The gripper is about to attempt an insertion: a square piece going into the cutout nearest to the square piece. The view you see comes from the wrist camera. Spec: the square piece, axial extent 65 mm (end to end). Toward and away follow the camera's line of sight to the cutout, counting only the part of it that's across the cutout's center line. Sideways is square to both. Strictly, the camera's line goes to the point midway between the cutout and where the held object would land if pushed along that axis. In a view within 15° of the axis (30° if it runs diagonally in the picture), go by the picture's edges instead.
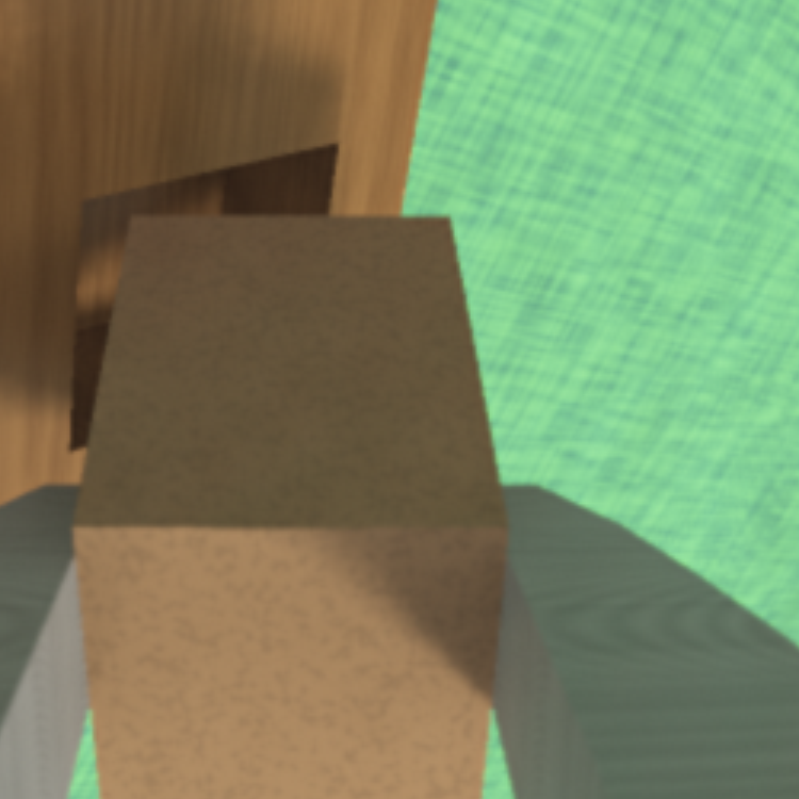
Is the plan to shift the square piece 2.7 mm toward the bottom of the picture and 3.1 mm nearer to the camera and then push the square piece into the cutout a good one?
Not yet. That move goes the wrong way. Swing the square piece's rear end 22° toward the top of the picture and 28° further from the camera, pivoting on its leading end. Roll it 5° clockwise, as seen from its rear end. Shift the square piece 2.7 mm toward the bottom of the picture and 3.1 mm further from the camera. Then push it straight in.
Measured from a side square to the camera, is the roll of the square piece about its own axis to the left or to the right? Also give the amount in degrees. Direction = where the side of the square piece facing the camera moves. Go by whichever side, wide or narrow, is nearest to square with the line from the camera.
0°
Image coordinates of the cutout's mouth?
x=203, y=298
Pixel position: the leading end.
x=290, y=352
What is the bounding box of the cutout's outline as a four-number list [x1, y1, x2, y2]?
[69, 142, 339, 452]
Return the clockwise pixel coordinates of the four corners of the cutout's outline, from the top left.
x=82, y=200, x=339, y=142, x=304, y=379, x=69, y=452
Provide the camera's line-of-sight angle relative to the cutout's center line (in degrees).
47
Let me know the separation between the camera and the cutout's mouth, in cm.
23.5 cm
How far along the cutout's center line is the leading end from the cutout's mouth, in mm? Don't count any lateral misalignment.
21.2 mm
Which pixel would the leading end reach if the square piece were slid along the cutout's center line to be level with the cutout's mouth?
x=205, y=274
